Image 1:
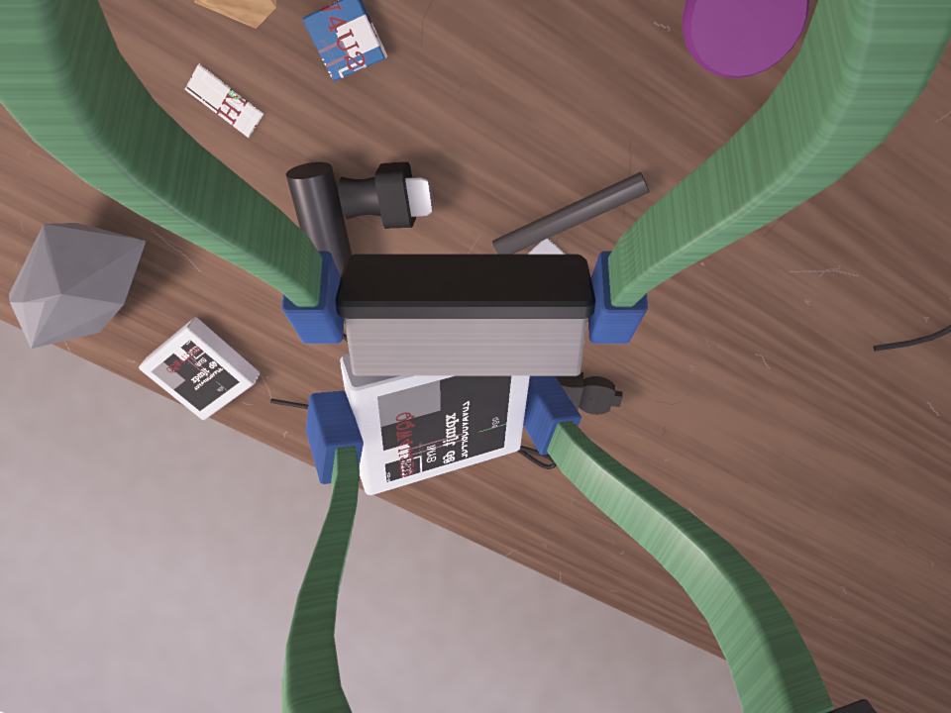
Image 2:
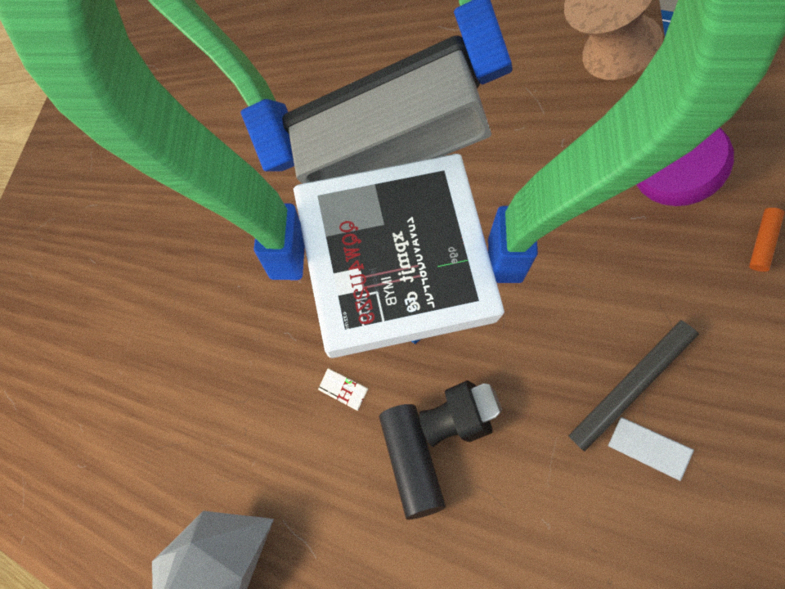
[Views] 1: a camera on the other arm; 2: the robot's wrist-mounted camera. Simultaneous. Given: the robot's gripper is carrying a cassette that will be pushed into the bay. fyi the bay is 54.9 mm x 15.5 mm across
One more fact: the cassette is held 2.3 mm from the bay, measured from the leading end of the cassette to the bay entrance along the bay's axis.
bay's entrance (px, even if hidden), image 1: x=466, y=351
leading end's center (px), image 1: x=438, y=348
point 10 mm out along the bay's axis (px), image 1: x=466, y=379
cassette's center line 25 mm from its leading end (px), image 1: x=439, y=405
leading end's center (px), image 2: x=378, y=177
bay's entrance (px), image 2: x=393, y=156
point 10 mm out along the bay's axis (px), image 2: x=400, y=183
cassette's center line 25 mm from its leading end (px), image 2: x=395, y=251
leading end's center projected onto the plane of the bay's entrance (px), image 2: x=376, y=171
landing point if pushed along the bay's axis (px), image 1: x=438, y=341

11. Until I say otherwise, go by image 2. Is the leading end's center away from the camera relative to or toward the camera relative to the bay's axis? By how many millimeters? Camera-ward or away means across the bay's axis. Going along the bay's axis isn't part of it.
6 mm away

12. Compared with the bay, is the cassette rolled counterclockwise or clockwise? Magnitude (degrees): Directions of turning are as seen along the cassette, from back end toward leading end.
21° clockwise

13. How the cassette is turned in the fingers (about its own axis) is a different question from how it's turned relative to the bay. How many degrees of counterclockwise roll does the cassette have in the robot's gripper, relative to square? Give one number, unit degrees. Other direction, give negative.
-2

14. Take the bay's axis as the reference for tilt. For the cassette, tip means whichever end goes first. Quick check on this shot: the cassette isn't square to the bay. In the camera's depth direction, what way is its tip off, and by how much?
Toward the camera, 8°

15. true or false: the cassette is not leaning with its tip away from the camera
true

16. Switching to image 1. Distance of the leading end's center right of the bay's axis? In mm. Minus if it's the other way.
-7

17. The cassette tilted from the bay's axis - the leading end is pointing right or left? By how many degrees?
1° right
